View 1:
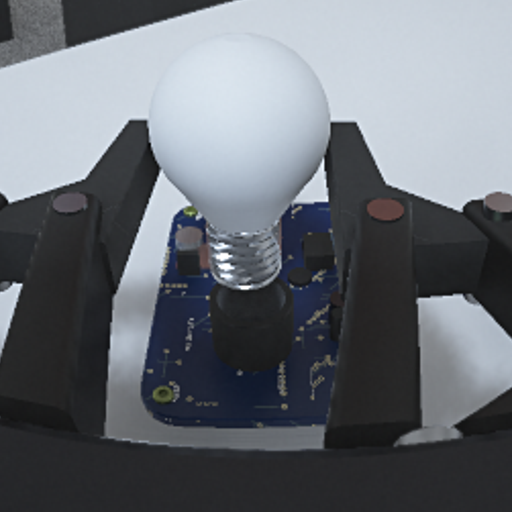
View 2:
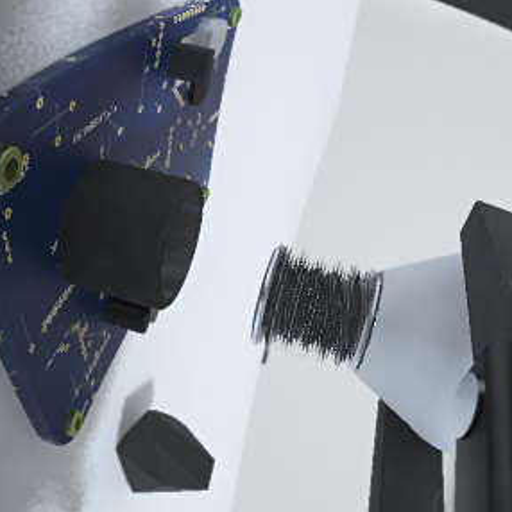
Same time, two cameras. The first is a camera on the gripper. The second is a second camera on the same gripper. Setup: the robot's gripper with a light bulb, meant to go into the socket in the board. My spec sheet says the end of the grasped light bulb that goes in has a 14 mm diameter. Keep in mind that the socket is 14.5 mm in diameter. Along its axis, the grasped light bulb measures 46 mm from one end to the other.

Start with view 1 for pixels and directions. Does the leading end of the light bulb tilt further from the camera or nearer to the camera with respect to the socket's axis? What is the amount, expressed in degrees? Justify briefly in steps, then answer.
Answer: If it were straight, the light bulb would be seen about 48° from end-on
It's seen about 48° from end-on
Its tail end leans 48 - 48 = 0°
=> 0°

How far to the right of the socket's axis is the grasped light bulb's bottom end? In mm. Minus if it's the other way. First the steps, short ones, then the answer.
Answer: Leading end at [245, 267], socket at [251, 297]
Gap along the axis ≈ 13.7 mm
Pushed straight in, it lands at [247, 314]
Its miss has a component of 4.2 px to the left
Scale that way ≈ 4.79 px/mm
Offset = 4.2 / 4.79 = 0.9 mm
=> -0.9

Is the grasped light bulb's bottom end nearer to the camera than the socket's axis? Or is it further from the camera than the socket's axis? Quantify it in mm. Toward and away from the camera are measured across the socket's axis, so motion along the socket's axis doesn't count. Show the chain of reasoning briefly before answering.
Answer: View 1: leading end at [245, 267], socket at [251, 297]
View 2: leading end at [264, 293], socket at [181, 246]
Let g be the gap along the axis, d the offset away from view 1's camera, and s the offset to the right in view 1
s ≈ -0.9 mm
In view 1 it looks 6.0 mm out along the axis: 0.71 g + 0.71 d = 6.0
In view 2 it looks 12.0 mm out along the axis: 0.96 g + 0.2 d + 0.19 s = 12.0
Solving: g = 13.8 mm, d = -5.3 mm
=> nearer, 5.3 mm

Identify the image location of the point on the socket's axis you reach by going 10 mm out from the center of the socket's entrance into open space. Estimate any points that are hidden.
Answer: [249, 263]

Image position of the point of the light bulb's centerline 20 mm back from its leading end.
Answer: [241, 182]

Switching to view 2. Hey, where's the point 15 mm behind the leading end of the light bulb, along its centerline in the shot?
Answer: [375, 323]

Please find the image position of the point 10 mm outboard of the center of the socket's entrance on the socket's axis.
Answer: [247, 265]

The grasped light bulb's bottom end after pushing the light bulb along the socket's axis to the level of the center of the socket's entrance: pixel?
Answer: [166, 266]
